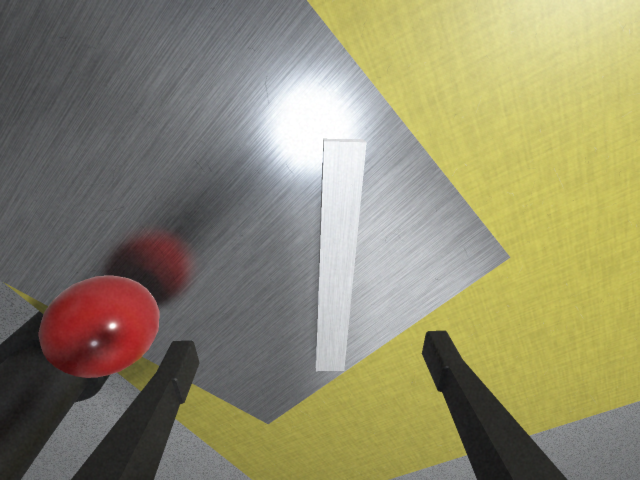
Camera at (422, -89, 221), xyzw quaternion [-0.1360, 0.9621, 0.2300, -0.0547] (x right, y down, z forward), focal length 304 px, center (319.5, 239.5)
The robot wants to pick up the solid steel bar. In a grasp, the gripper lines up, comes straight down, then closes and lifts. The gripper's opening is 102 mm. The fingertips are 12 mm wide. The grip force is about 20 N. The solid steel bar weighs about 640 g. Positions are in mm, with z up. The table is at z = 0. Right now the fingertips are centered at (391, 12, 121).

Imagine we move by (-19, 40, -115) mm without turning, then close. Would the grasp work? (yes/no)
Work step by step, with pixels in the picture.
Open fingertips: (257, 283) and (376, 279)
Their height above the table: 6 mm
Way in: clear.
The fingers overlap it by 8 mm from their tips.
Width at the pads: 28 mm
Once gripped, the pads press on it head-on.
Weight: about 640 g
Center of mass: (335, 274), 6 mm horizontally from the middle of where it's gripped
The pads can hold that.
Answer: yes

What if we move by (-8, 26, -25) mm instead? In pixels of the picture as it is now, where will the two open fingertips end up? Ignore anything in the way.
(220, 351) and (400, 344)

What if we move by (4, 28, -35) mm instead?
(203, 337) and (376, 330)

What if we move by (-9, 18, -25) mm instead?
(224, 342) and (408, 335)
